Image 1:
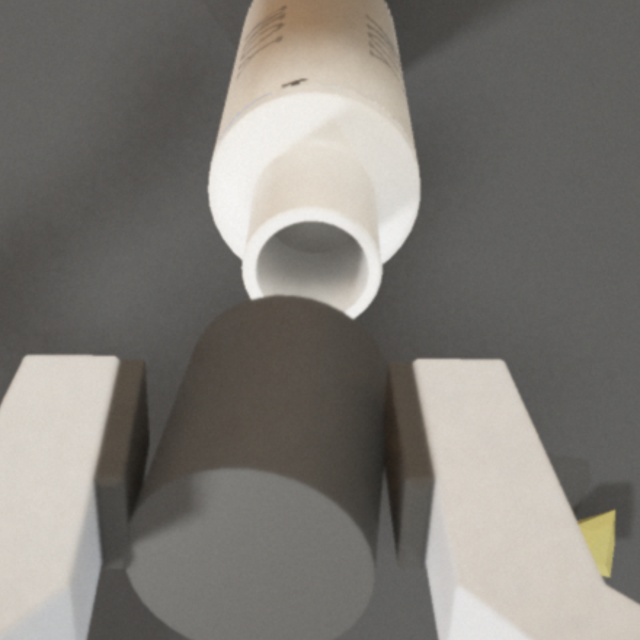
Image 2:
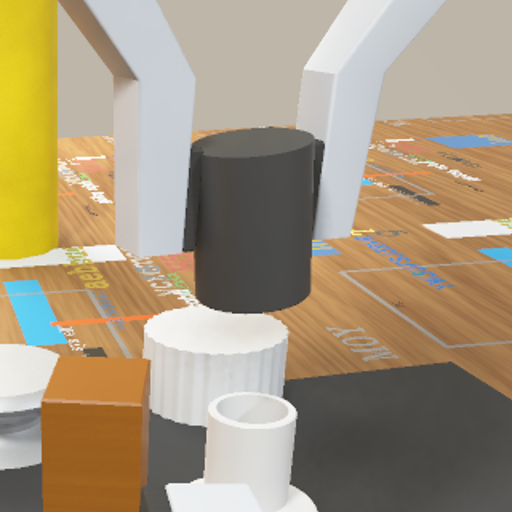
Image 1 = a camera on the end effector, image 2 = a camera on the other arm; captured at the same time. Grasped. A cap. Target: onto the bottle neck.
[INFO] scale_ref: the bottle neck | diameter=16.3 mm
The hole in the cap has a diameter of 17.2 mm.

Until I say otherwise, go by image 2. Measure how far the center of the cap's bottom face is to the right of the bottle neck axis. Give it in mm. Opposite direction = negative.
-1.6
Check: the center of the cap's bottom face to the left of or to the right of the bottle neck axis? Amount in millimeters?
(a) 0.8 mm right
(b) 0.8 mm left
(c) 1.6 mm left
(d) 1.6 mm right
c
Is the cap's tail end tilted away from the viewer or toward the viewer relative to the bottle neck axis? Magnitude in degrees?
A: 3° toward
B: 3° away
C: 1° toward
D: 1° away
A
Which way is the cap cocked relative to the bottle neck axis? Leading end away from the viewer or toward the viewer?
away
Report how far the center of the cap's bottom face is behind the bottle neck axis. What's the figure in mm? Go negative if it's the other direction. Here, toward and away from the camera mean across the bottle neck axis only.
-1.0
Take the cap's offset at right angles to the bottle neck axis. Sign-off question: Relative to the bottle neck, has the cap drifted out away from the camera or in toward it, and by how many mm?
In toward the camera, 1.0 mm
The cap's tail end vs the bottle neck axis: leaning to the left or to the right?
left
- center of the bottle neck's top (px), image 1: (312, 271)
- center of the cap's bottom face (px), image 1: (290, 380)
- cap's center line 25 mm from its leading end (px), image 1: (250, 557)
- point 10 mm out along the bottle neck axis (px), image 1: (310, 316)
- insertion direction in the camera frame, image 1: [0.00, -0.53, 0.85]
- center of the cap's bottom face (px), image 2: (252, 293)
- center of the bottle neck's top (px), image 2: (252, 408)
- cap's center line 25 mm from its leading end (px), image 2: (251, 149)
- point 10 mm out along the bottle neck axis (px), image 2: (256, 359)
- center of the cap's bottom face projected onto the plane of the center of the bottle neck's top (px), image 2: (243, 410)
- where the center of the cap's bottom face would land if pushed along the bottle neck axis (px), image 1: (296, 270)
